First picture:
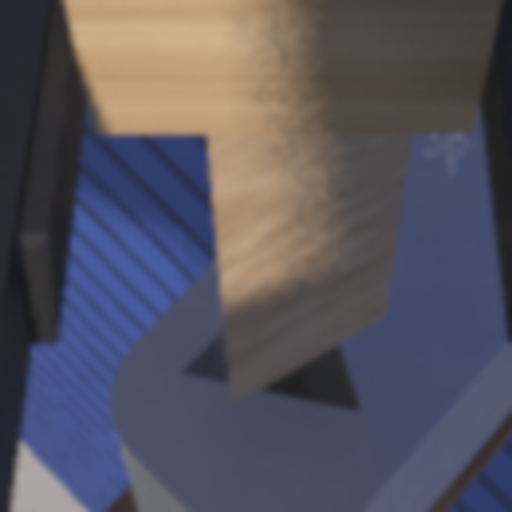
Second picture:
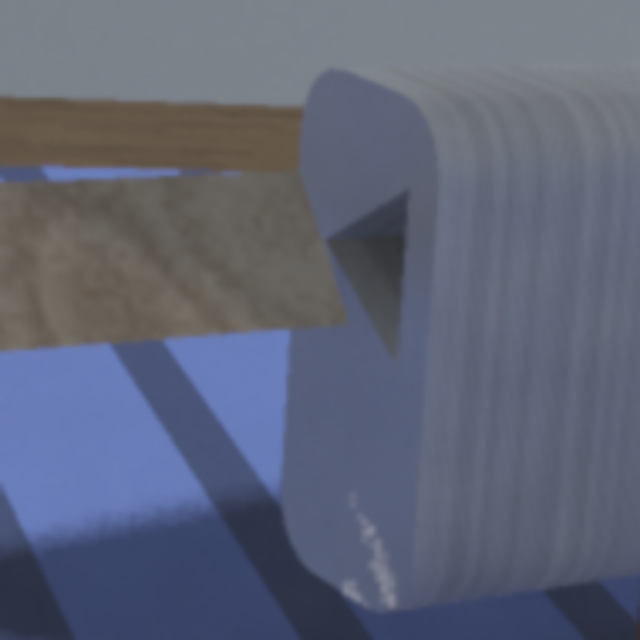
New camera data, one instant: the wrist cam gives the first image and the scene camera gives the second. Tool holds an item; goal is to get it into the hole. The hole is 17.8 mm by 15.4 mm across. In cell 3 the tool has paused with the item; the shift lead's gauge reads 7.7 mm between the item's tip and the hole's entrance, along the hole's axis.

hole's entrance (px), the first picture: (282, 340)
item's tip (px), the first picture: (283, 316)
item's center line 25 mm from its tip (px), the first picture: (283, 220)
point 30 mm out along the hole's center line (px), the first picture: (282, 232)
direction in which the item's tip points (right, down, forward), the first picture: [0.00, 0.54, 0.84]
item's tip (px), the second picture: (304, 270)
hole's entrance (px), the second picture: (376, 265)
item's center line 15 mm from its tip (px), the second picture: (157, 279)
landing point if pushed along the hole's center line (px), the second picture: (375, 265)
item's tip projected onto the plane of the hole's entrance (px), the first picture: (283, 340)
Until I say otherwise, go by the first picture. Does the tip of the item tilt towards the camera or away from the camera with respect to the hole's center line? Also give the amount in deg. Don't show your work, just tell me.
0°
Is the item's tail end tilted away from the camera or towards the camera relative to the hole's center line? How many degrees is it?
0°
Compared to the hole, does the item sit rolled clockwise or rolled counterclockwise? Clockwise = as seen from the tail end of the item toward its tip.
counterclockwise
